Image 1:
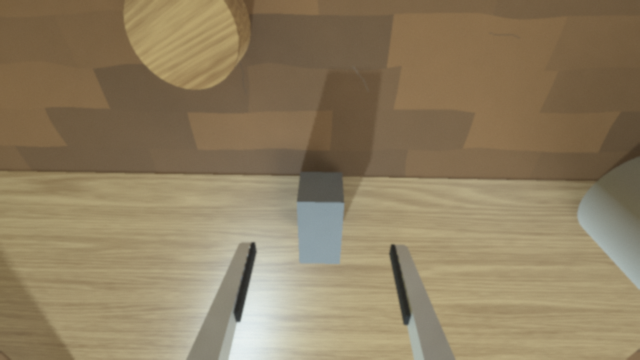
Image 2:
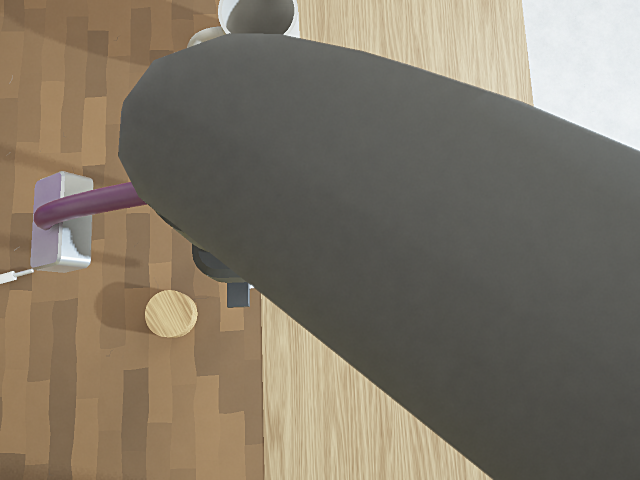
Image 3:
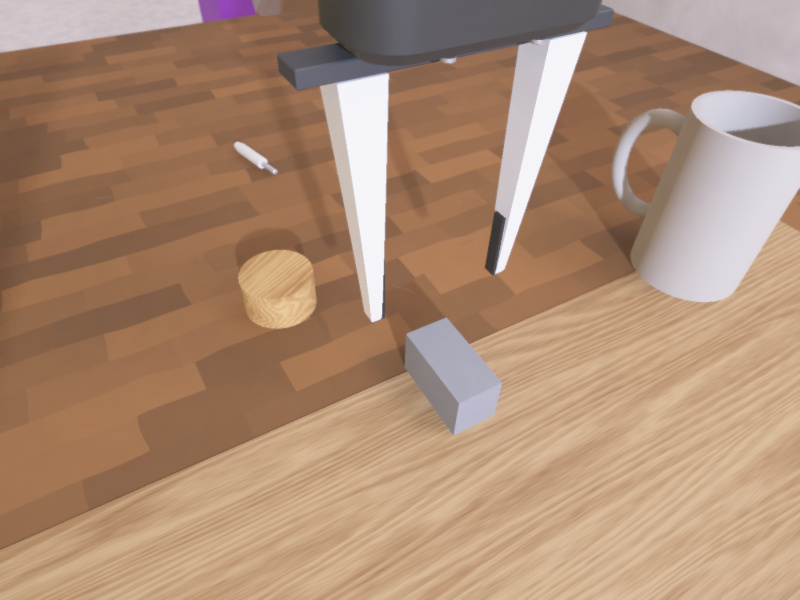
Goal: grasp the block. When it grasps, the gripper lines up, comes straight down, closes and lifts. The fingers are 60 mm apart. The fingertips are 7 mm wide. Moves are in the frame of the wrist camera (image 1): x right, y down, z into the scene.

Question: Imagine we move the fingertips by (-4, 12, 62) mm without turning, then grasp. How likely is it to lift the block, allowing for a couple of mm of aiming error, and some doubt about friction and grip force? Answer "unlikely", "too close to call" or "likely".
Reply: too close to call

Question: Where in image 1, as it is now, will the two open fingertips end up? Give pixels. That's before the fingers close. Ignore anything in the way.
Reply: (269, 245) and (363, 246)

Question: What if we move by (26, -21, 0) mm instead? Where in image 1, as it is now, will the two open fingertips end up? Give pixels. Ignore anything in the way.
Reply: (312, 198) and (446, 200)

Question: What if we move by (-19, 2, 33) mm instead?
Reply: (233, 236) and (341, 238)

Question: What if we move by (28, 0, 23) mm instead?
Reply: (318, 237) and (433, 238)

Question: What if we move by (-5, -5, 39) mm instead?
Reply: (261, 223) and (365, 224)

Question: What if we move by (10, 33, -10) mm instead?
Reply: (274, 330) and (417, 332)

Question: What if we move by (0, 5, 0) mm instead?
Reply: (256, 258) and (389, 260)

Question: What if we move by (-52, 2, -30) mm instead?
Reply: (91, 269) and (260, 272)

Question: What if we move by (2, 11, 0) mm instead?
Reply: (261, 271) and (394, 273)
